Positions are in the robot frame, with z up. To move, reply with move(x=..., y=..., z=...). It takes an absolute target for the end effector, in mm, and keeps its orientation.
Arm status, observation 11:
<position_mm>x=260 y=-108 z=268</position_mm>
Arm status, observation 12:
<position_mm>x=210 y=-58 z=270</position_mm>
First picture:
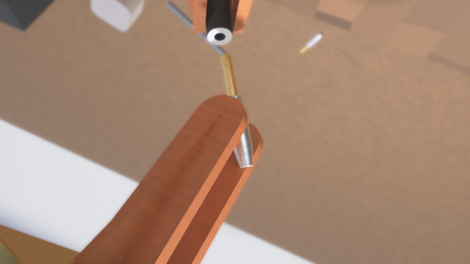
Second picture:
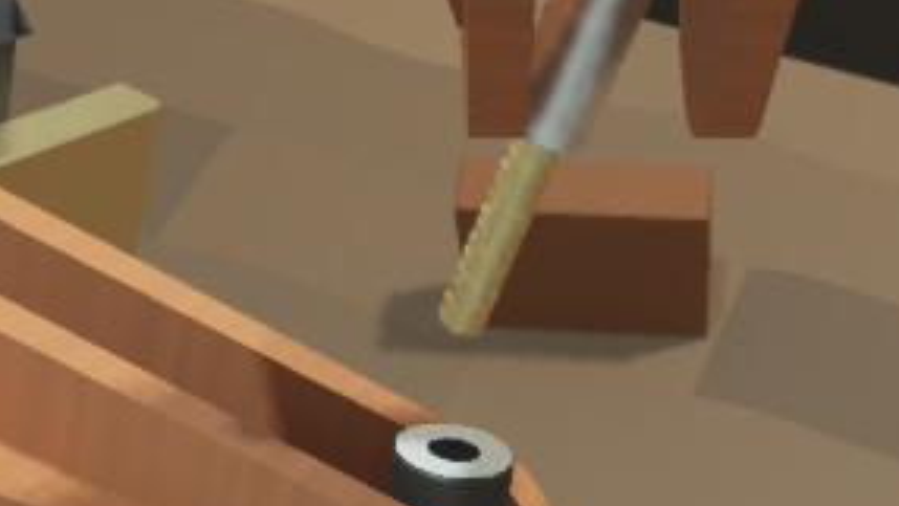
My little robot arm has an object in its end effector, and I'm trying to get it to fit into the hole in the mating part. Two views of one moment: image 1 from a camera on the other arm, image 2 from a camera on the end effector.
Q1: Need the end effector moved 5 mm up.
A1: move(x=210, y=-58, z=275)
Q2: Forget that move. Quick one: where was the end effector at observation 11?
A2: x=260 y=-108 z=268
